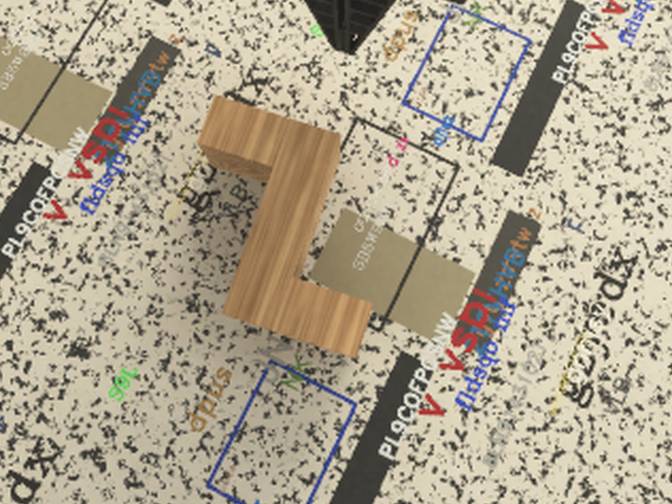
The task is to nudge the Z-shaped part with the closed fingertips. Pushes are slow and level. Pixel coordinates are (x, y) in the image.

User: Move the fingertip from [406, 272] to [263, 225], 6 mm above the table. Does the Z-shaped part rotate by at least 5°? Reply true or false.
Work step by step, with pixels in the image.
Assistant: In the image, it goes mostly left.
The center of mass is at [285, 229]. Projected to the push's height, it's at [287, 233].
The push's line passes through the center of mass.
Pushing left, through the center of mass, slides it with almost no turn.
Answer: false
